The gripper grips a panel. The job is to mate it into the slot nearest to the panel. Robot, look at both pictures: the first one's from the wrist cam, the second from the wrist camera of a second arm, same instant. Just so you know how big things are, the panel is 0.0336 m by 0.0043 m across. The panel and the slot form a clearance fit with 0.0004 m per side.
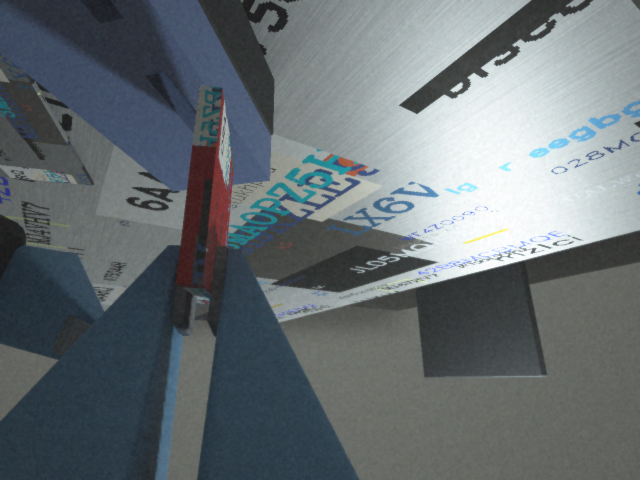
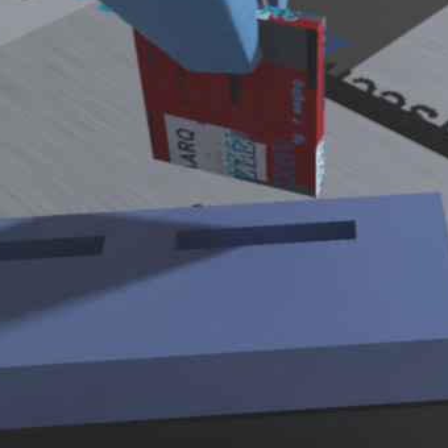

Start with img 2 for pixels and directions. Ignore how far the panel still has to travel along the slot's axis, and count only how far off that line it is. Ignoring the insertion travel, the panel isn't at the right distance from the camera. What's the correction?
Bring it closer to the camera.

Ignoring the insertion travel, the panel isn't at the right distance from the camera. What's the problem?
It's too far from the camera.

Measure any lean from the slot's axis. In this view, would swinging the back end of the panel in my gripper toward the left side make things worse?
No

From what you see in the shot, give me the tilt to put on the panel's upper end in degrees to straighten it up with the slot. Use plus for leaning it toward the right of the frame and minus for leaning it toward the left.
-3°

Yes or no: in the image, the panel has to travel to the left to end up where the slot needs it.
No

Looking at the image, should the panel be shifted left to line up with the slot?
No

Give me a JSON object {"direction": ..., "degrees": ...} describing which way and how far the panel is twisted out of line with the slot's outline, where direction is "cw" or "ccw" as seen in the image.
{"direction": "cw", "degrees": 19}

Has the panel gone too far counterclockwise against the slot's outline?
No

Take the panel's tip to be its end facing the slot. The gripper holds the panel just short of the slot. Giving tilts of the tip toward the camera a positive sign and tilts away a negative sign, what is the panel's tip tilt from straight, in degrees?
-4°
